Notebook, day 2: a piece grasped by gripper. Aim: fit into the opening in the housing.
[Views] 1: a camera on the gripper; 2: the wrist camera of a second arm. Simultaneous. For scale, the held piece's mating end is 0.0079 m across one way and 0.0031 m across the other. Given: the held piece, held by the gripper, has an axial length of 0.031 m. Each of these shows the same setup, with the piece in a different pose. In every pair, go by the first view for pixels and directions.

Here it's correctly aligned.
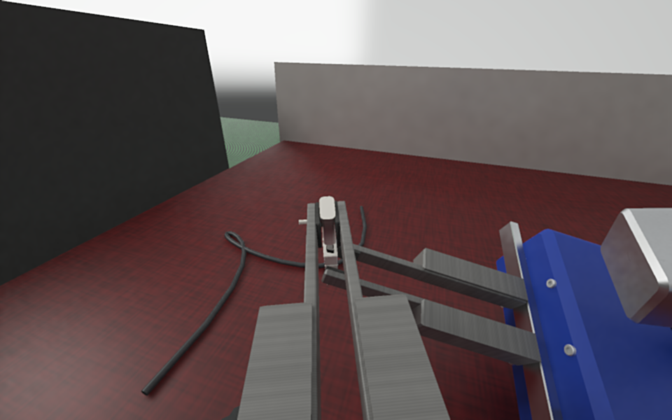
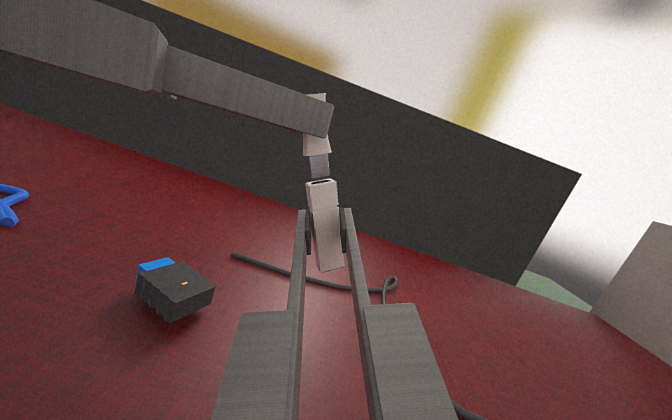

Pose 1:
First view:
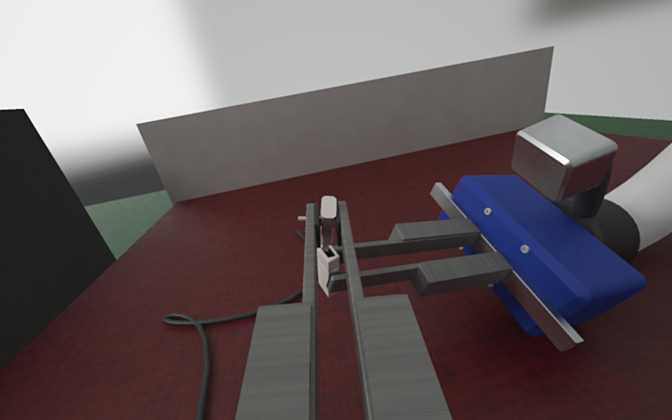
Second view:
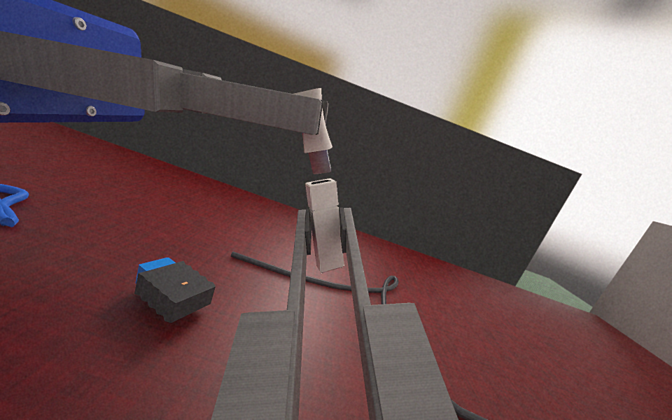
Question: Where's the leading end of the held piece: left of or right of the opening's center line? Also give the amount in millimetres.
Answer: 1 mm left
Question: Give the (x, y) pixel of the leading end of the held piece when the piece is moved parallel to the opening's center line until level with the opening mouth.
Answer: [325, 249]

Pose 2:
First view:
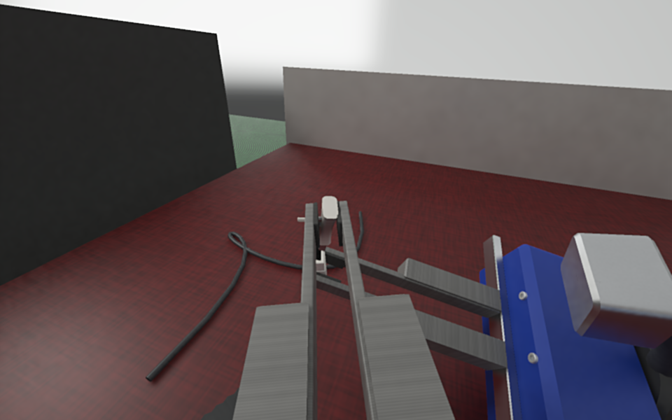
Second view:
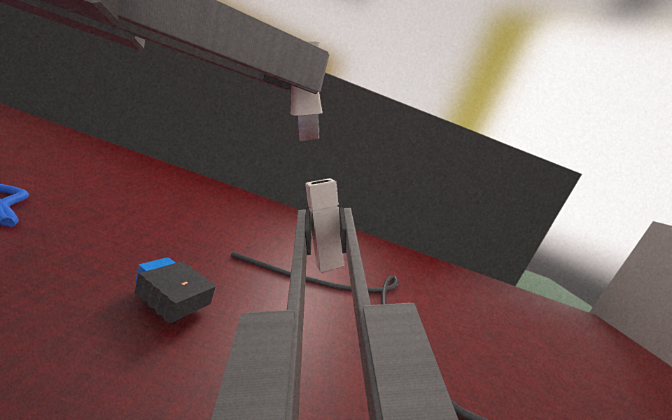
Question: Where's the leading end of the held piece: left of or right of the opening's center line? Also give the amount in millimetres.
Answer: 3 mm right
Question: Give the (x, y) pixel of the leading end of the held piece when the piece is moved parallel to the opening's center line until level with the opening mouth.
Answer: [323, 259]

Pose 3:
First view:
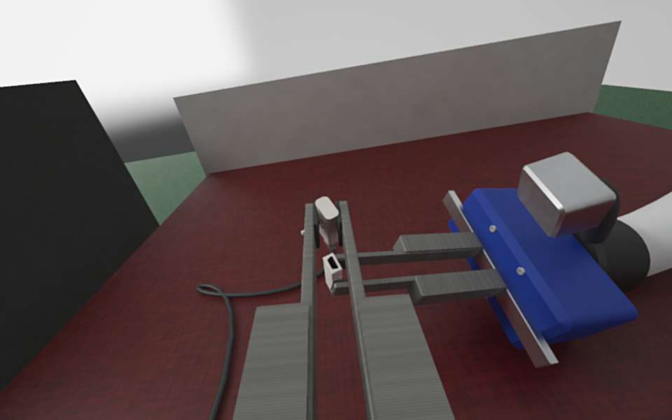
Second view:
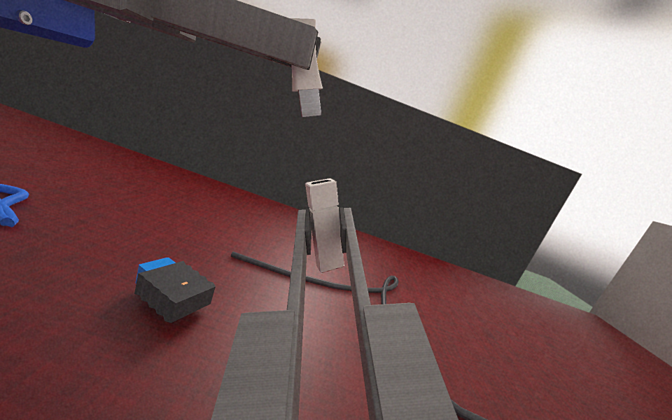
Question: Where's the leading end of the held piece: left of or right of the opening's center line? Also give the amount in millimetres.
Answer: 1 mm left
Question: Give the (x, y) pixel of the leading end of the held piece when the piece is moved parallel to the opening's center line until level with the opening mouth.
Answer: [330, 264]

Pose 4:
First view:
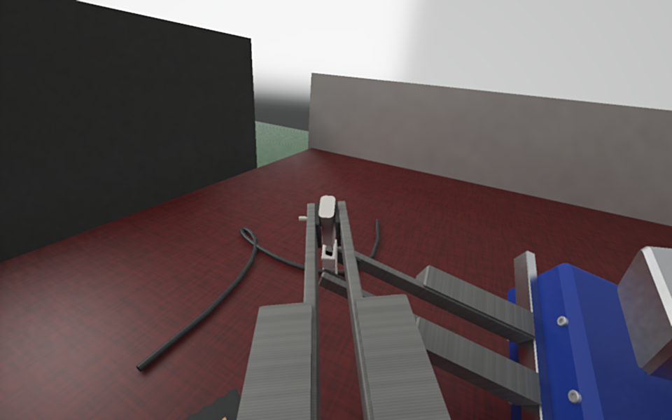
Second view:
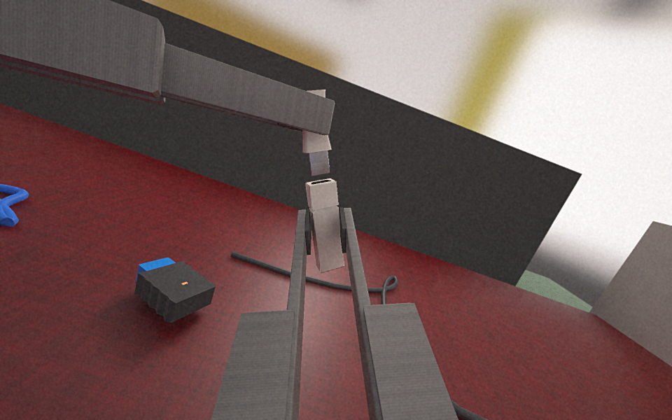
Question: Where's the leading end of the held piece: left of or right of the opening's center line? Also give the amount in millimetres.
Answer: 0 mm
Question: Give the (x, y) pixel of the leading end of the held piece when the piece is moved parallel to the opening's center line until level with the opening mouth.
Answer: [329, 248]
